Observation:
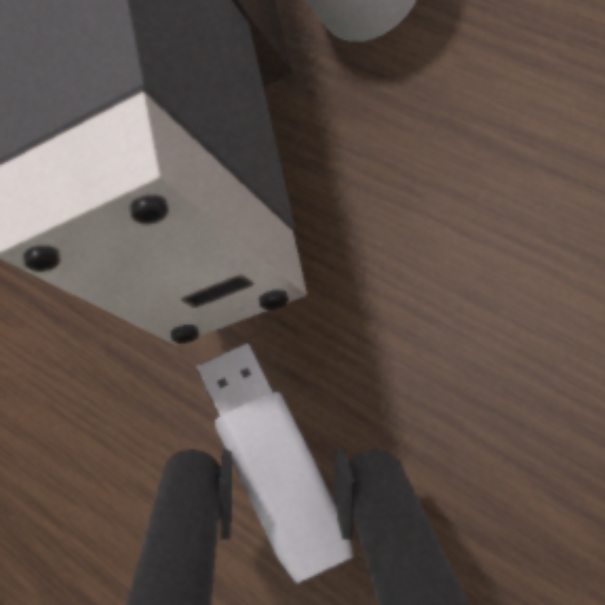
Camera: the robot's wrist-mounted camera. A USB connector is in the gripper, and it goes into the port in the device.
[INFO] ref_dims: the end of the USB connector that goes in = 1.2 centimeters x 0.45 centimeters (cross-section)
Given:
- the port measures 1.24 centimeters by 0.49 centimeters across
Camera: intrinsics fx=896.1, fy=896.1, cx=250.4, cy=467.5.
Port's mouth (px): (217, 291)
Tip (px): (222, 357)
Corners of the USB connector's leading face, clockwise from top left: (195, 365), (248, 342), (248, 349), (196, 372)
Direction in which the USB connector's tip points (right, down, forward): [-0.43, -0.89, 0.16]
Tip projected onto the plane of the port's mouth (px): (214, 316)
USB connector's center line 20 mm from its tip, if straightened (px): (240, 448)

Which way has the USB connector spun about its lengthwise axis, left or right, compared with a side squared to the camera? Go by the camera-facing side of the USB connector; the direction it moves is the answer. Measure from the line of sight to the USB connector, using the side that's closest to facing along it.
Right

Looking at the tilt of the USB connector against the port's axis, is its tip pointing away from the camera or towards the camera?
Towards

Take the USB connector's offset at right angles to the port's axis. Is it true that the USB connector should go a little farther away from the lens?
No

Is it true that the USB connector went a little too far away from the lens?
Yes

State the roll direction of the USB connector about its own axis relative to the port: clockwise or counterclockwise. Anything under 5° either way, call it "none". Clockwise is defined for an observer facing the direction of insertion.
Clockwise
